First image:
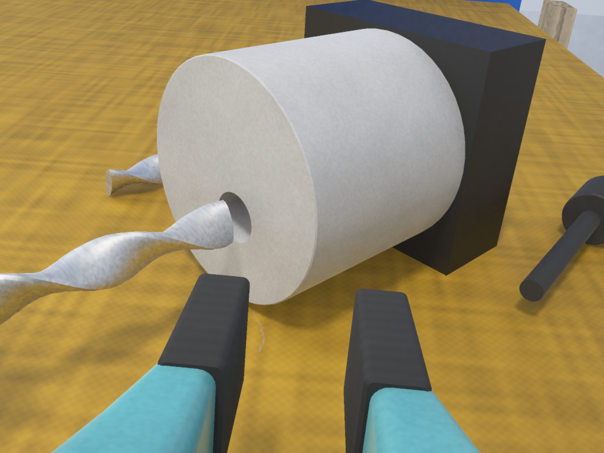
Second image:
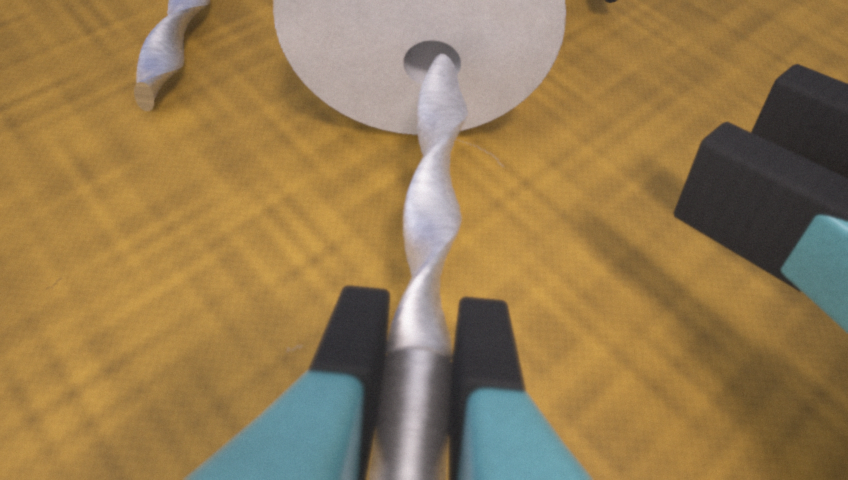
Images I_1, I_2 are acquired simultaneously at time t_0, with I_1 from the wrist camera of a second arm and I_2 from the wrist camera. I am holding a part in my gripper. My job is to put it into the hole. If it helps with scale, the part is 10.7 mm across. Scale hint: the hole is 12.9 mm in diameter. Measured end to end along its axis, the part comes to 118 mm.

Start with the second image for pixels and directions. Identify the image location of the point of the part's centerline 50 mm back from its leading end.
(426, 275)
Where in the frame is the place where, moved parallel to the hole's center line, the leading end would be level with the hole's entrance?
(446, 59)
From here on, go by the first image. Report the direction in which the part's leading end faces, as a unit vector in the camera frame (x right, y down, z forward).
[0.76, -0.28, 0.59]
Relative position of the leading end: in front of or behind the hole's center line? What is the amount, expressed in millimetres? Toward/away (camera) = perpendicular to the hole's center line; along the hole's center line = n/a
in front, 3.4 mm
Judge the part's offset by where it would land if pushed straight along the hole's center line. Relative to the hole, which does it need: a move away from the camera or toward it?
away
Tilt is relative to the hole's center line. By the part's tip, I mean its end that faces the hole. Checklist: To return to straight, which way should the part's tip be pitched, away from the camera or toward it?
The tip should be pitched 2° away from the camera.
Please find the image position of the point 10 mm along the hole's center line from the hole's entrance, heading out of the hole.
(200, 230)
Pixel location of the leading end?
(226, 222)
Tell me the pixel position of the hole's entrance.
(234, 217)
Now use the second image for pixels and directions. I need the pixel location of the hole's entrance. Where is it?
(432, 64)
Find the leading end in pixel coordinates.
(445, 73)
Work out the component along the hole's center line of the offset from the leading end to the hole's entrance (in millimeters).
4.6 mm
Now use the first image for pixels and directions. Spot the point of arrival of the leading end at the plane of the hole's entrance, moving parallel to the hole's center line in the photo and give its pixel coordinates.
(242, 216)
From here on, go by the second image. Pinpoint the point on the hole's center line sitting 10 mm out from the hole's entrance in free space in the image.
(430, 96)
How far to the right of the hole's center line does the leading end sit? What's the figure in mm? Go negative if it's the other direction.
3.1
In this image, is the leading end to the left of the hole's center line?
no
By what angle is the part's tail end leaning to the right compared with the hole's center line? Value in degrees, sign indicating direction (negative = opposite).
-3
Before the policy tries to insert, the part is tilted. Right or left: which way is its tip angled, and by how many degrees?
Right, 3 degrees
